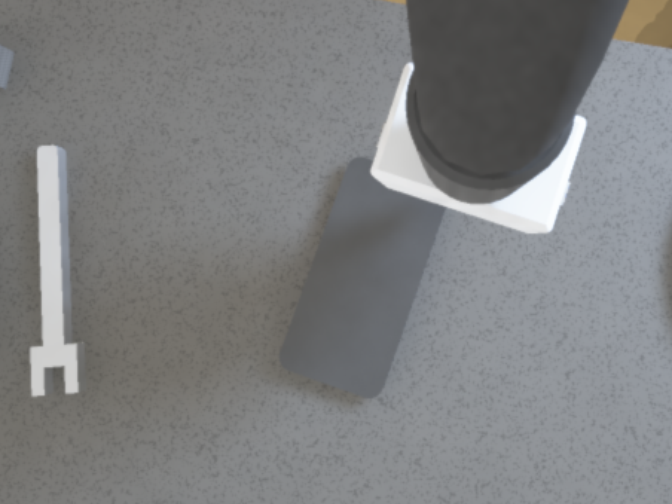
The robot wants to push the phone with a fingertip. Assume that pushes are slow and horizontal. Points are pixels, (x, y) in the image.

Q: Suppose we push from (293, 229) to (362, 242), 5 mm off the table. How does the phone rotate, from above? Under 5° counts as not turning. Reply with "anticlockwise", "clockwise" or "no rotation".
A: clockwise
